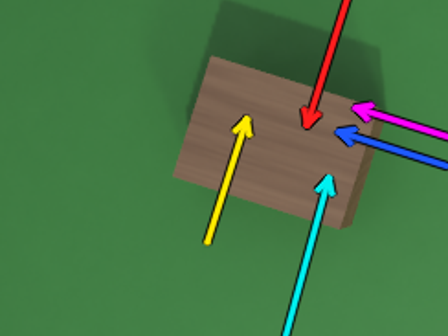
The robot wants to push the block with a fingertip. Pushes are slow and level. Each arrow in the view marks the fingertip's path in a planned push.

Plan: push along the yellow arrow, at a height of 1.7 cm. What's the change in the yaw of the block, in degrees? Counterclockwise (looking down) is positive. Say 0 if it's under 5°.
-35
